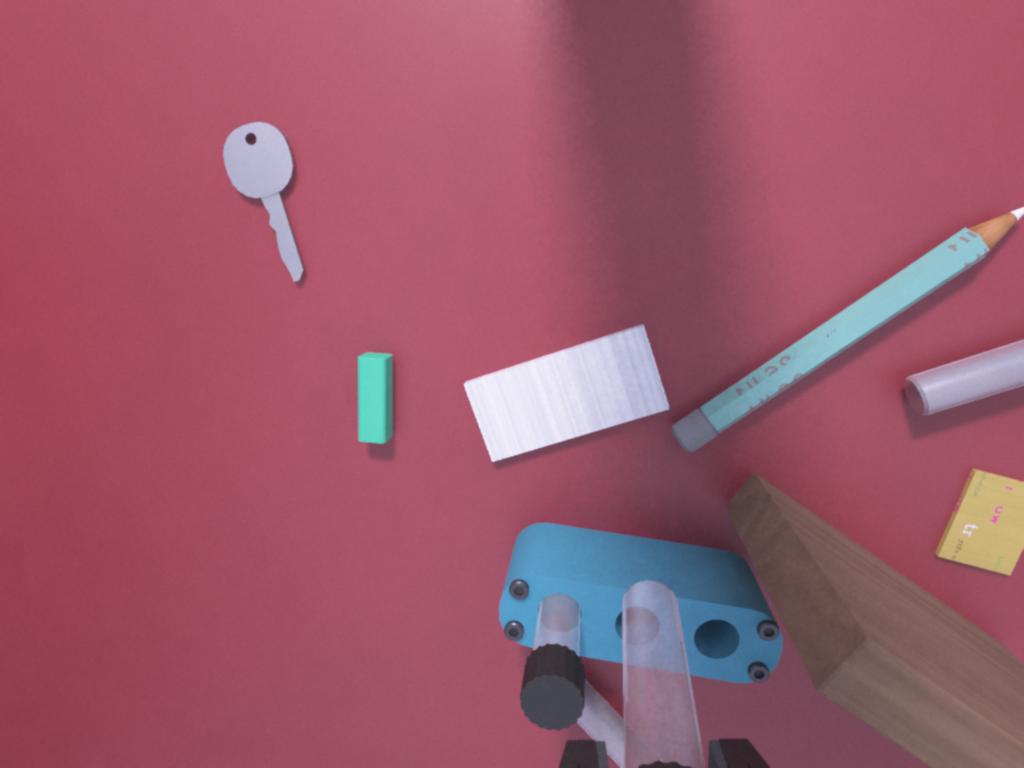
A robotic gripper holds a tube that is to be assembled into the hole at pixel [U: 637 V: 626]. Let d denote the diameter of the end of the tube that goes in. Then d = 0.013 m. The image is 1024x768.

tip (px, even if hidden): (649, 603)
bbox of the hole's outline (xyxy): [615, 606, 659, 645]
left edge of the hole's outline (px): (615, 627)
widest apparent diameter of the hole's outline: 45 px
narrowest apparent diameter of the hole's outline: 39 px
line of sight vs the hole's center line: 33°
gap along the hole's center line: 37.7 mm
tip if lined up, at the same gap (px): (647, 714)
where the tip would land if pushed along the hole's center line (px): (638, 533)
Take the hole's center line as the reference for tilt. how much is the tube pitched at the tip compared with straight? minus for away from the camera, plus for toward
-2°
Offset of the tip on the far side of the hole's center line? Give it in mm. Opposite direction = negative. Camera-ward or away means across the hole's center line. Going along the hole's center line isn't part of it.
-30.5
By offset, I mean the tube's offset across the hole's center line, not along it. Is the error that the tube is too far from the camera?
No
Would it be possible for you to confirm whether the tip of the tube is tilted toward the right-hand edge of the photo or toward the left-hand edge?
It is tilted toward the right-hand edge.
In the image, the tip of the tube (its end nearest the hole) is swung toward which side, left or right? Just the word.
right
